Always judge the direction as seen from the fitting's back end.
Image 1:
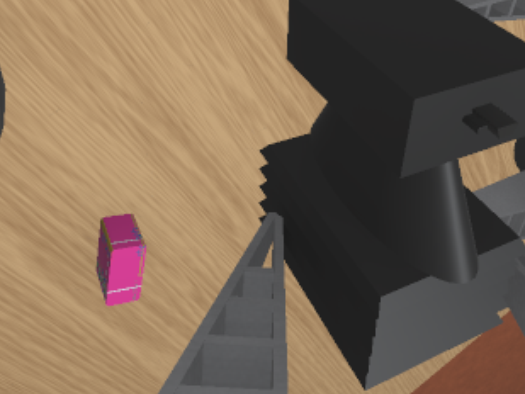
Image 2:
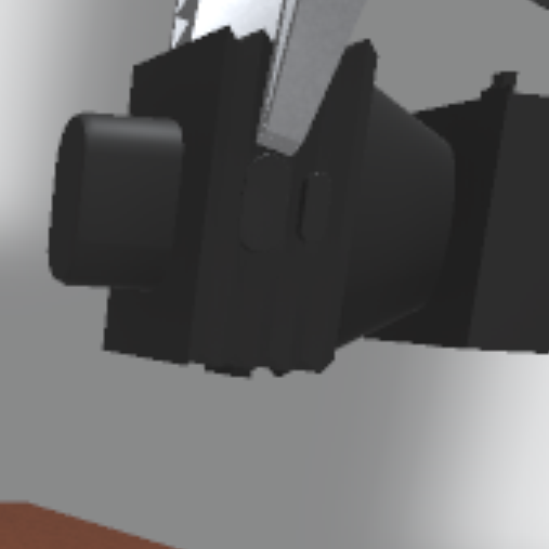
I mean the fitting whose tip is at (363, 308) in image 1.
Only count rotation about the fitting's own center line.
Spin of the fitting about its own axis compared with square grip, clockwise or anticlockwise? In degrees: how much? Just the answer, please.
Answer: anticlockwise, 27°
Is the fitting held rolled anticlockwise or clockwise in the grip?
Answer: anticlockwise
